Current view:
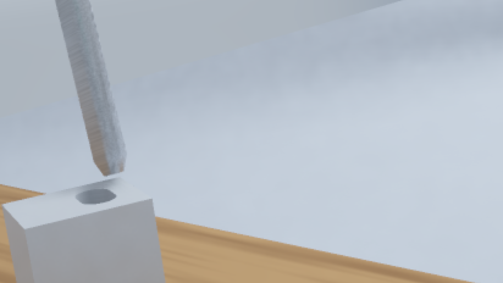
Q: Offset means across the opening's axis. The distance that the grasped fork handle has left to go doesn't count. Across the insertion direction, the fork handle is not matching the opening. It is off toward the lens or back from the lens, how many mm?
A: Back from the lens, 10.9 mm.

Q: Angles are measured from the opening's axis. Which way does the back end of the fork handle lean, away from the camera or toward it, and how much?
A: Away from the camera, 16.2 degrees.

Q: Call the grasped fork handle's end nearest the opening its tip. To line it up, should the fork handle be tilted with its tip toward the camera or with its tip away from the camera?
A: Tilt it 16.2° with its tip away from the camera.

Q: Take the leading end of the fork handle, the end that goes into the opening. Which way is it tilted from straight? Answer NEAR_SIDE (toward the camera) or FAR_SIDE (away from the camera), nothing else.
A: NEAR_SIDE

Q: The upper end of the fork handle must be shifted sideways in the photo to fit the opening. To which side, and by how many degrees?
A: Right, 3.9°

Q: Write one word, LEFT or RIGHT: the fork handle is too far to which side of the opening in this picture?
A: RIGHT

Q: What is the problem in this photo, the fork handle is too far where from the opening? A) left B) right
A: B

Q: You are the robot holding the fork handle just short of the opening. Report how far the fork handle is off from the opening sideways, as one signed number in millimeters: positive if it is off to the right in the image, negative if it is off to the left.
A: +5.2 mm
